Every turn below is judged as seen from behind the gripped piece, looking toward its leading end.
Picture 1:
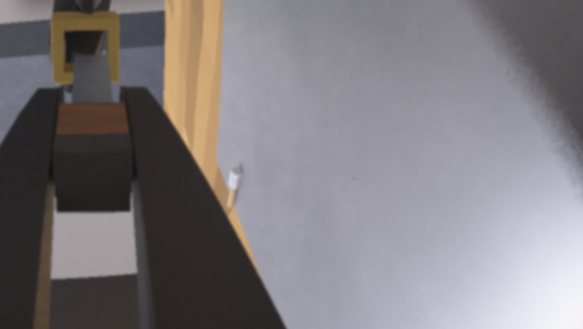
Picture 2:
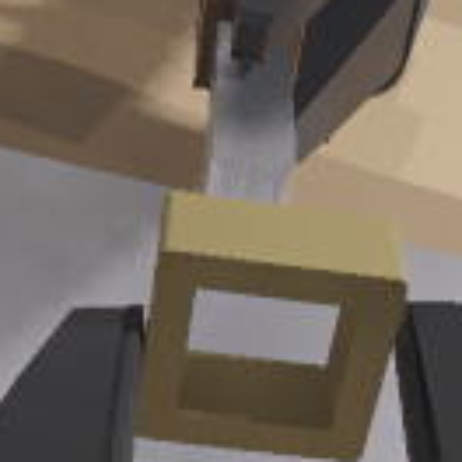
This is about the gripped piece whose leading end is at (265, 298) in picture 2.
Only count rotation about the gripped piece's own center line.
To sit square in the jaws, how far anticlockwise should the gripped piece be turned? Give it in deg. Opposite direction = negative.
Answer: 10

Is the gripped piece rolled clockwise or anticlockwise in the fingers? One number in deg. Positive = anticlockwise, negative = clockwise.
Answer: -10
